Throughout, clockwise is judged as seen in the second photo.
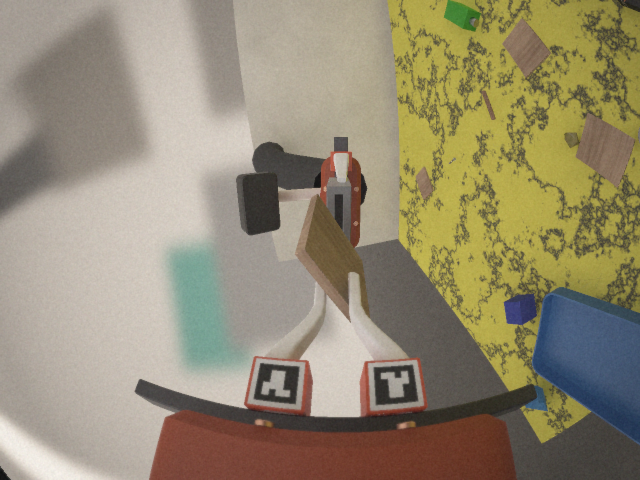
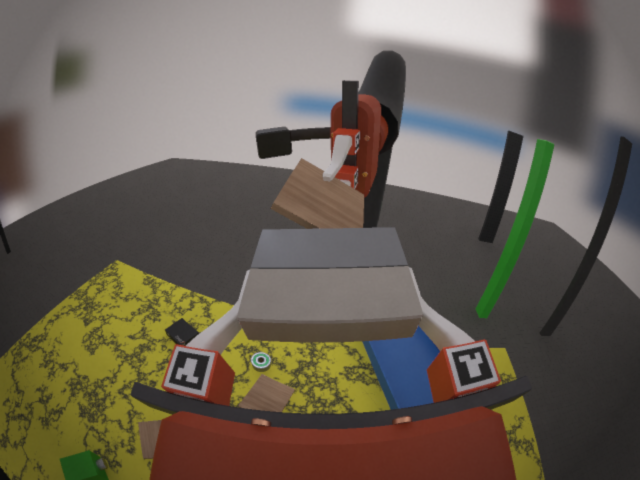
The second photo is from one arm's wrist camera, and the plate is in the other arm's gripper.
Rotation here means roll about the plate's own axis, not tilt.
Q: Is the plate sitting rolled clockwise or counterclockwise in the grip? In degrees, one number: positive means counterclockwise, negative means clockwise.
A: -31
